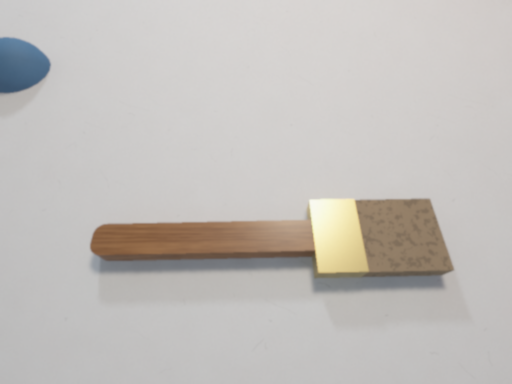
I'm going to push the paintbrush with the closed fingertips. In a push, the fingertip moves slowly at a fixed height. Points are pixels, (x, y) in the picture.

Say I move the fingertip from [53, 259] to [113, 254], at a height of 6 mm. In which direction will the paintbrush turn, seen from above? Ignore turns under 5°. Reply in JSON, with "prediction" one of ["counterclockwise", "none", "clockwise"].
{"prediction": "none"}
